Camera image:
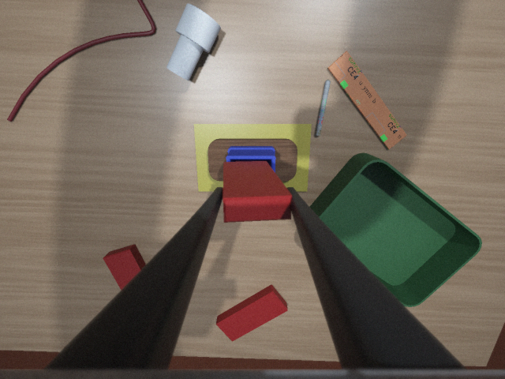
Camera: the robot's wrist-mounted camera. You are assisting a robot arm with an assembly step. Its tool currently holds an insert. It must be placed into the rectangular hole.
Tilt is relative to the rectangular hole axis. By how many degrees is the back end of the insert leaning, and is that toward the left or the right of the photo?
6°, toward the right.
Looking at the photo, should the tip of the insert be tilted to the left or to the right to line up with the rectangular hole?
To the right.
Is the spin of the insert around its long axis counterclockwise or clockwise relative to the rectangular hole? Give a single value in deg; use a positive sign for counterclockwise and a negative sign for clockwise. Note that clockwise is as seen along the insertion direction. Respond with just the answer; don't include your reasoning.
0
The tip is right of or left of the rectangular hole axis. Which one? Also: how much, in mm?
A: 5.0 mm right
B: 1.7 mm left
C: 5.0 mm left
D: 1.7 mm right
C
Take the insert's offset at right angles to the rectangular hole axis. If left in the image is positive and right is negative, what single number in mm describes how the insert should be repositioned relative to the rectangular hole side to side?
-5.0 mm
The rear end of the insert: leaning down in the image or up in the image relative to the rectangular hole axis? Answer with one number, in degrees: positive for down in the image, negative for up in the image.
0
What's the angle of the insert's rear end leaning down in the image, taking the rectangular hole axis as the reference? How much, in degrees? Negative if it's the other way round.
0
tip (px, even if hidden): [245, 169]
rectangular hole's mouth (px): [250, 167]
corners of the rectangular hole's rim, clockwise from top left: [230, 159], [271, 159], [271, 175], [230, 175]
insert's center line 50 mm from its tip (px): [250, 186]
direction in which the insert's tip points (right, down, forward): [-0.11, -0.30, 0.95]
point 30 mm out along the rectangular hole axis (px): [250, 176]
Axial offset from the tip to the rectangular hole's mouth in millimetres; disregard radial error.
Hard to tell when looking along the axis: about 5 to 29 mm. A look from the side would help.
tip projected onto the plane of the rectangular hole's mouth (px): [245, 166]
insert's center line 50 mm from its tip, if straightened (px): [242, 185]
